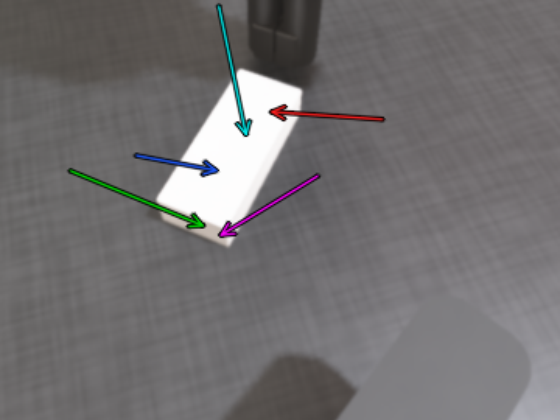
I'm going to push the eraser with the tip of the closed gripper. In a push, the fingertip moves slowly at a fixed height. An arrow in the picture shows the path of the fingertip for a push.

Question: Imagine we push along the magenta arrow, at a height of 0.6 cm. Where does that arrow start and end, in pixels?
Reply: From (317, 175) to (221, 234)

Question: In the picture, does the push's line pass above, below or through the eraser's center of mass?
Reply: Below it

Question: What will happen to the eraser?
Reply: It slides, and turns clockwise by about 20° (seen from above).
